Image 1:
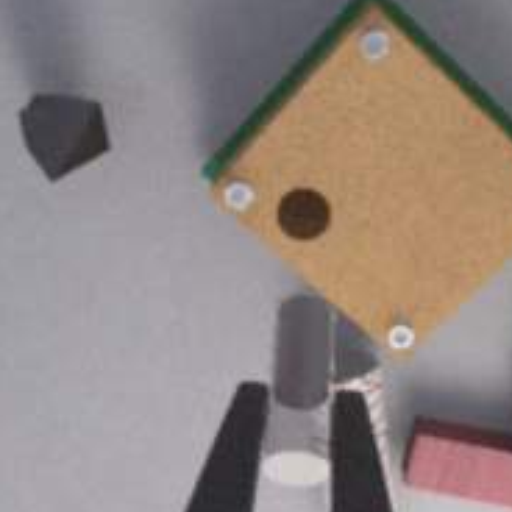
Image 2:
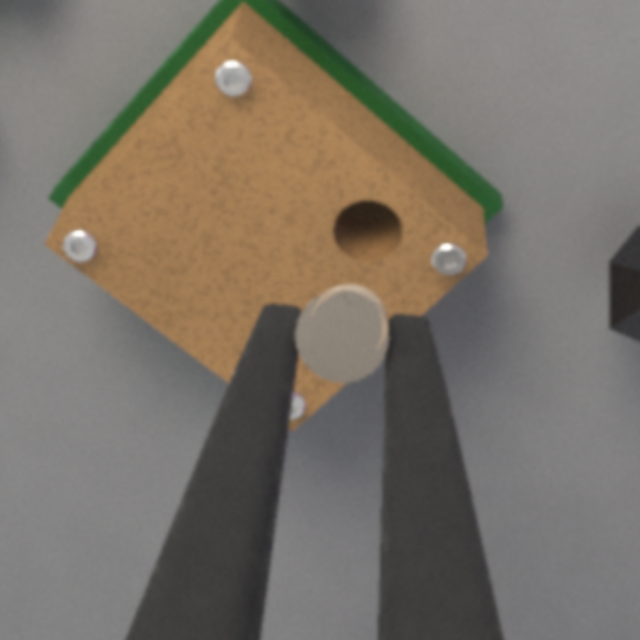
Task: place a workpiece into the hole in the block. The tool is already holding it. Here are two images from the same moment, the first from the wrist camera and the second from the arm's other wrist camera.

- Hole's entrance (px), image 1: (303, 214)
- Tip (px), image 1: (304, 307)
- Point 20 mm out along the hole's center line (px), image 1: (300, 239)
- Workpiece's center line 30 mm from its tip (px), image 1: (298, 427)
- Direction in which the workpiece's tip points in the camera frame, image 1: [0.05, -0.79, 0.61]
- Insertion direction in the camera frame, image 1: [0.05, -0.41, 0.91]
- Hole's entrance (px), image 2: (367, 231)
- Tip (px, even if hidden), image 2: (349, 322)
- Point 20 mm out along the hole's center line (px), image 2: (364, 280)
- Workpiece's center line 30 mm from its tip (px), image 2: (344, 332)
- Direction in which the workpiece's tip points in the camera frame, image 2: [0.04, 0.00, 1.00]
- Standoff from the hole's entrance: 45.8 mm
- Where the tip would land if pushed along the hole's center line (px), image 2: (358, 202)
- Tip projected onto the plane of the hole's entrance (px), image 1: (310, 239)

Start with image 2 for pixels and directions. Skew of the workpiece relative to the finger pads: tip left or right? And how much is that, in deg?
Right, 1°

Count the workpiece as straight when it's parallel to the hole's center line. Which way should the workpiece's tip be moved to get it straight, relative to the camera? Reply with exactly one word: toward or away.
toward

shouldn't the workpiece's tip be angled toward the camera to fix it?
yes

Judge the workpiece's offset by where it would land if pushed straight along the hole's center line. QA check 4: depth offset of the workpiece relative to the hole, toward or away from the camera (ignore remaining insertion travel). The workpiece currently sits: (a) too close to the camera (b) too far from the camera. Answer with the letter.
a

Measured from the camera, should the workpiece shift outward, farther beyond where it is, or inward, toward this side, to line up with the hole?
Outward

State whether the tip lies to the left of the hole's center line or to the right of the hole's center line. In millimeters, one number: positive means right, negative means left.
-2.2

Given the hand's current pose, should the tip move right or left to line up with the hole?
Right
